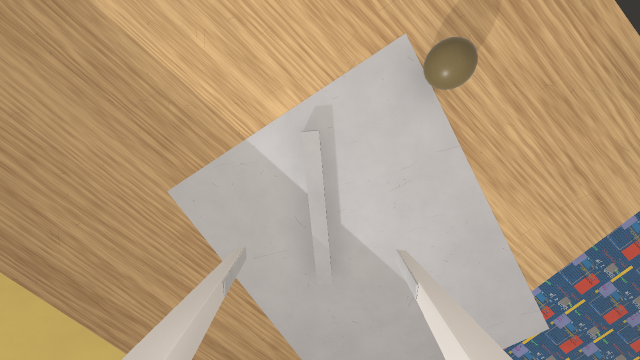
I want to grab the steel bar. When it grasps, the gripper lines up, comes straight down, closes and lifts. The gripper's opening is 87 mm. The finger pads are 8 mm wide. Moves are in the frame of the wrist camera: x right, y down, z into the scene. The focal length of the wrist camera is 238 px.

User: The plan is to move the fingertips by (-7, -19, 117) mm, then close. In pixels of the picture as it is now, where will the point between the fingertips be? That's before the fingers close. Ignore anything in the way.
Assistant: (314, 202)

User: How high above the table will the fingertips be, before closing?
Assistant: 9 mm

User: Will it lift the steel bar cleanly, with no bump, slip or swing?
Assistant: Yes.

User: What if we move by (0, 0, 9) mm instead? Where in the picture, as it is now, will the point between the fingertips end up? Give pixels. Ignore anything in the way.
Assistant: (320, 249)

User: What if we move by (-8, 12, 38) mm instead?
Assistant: (310, 254)

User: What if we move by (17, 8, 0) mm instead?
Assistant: (350, 268)
